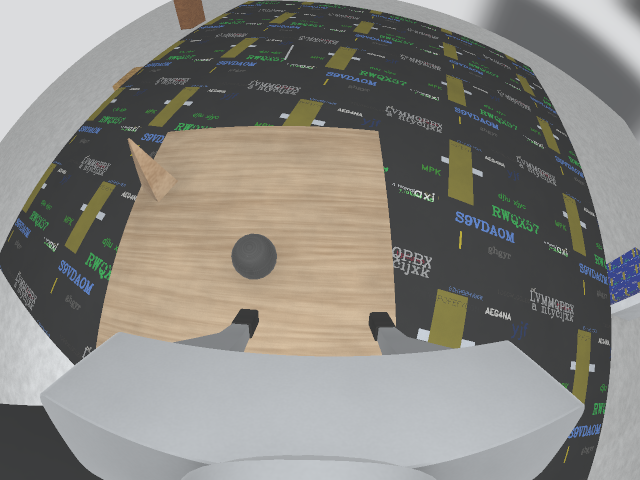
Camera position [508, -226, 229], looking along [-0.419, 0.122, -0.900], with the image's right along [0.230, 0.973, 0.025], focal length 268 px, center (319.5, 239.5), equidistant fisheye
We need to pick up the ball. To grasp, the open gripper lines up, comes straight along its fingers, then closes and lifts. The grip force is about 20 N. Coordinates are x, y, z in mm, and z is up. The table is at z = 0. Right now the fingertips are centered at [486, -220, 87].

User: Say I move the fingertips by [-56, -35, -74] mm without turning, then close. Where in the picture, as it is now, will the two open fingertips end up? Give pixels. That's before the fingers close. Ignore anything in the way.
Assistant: [226, 274] and [293, 277]

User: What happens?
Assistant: A finger catches its edge, and pushes it aside.

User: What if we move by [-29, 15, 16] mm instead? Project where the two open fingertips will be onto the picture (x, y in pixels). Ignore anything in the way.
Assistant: [273, 251] and [386, 254]

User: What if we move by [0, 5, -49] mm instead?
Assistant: [278, 326] and [361, 327]
